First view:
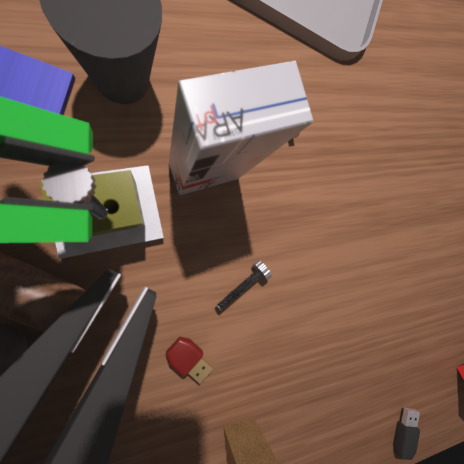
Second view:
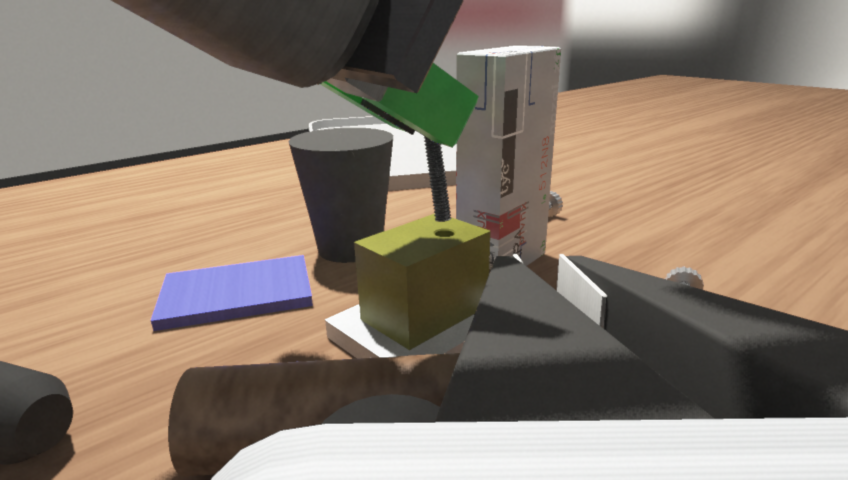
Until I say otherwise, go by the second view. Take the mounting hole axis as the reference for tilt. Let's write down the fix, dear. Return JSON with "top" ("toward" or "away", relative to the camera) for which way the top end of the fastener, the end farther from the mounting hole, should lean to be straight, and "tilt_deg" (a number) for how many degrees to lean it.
{"top": "toward", "tilt_deg": 6}
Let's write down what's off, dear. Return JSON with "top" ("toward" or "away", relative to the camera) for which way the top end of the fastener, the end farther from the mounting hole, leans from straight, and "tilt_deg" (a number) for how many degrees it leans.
{"top": "away", "tilt_deg": 6}
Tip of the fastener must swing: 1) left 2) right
1
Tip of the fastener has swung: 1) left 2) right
2
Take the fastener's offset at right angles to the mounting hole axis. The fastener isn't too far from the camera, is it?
No, it isn't.
